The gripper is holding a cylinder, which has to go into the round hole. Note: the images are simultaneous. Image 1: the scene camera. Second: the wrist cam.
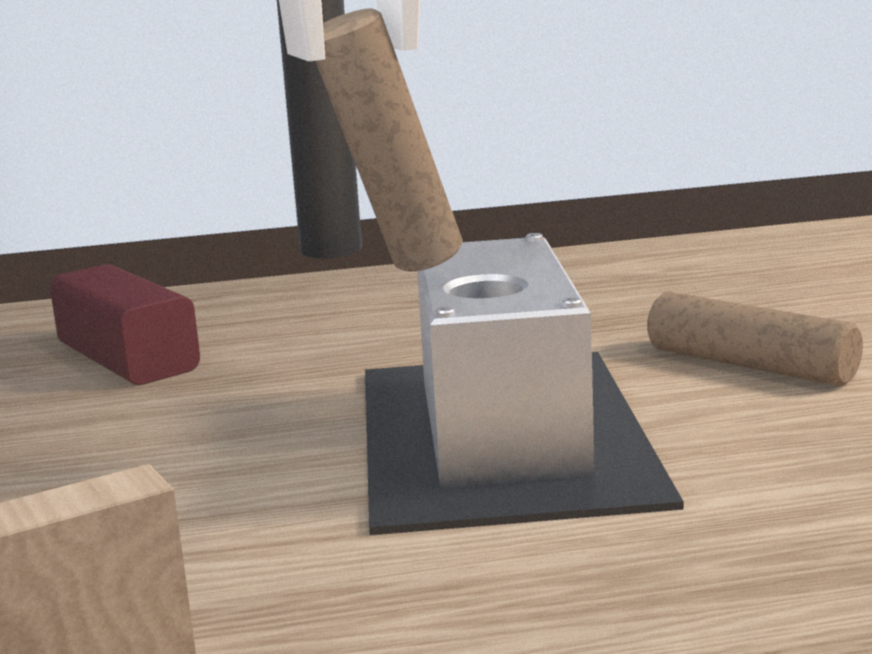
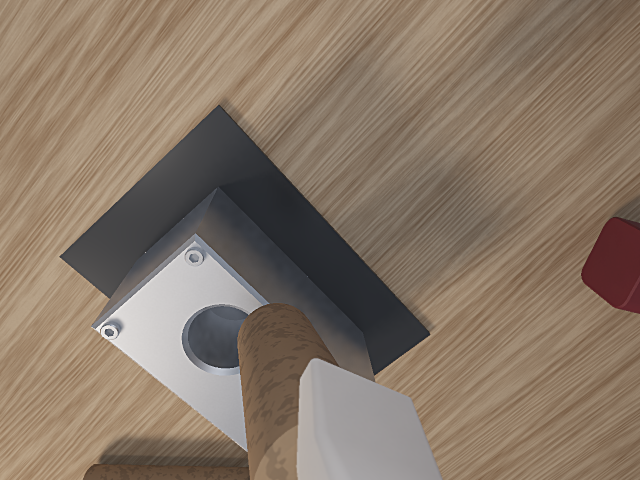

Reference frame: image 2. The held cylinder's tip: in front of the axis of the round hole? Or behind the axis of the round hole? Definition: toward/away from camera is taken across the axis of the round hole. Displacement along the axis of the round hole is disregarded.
in front
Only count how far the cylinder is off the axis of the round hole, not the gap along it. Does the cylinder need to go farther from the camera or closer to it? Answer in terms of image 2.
Farther from the camera, by 10 mm.
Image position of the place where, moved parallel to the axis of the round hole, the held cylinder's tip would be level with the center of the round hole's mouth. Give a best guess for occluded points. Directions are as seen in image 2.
(276, 323)
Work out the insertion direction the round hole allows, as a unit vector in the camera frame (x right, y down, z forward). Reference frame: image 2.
[-0.05, -0.37, 0.93]
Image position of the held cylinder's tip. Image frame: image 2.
(275, 339)
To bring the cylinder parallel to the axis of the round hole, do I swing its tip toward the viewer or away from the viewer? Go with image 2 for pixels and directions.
toward
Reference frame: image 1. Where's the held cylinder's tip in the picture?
(429, 256)
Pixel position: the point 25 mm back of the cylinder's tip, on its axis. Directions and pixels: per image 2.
(284, 363)
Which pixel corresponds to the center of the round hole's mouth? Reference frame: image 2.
(224, 340)
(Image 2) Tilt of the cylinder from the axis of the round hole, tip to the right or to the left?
left
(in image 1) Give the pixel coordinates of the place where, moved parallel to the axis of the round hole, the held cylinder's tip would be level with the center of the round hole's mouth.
(431, 284)
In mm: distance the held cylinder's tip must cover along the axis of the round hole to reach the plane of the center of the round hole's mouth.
11 mm
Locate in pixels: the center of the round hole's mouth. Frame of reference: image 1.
(485, 285)
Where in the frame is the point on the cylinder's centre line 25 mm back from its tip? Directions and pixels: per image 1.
(406, 195)
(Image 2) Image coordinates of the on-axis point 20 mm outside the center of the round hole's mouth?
(216, 374)
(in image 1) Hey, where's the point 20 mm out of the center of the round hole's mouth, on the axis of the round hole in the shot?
(483, 232)
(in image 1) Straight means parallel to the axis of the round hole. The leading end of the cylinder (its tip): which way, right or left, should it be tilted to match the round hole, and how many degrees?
Left, 15°
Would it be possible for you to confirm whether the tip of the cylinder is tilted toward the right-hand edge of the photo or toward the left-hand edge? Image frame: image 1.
It is tilted toward the right-hand edge.
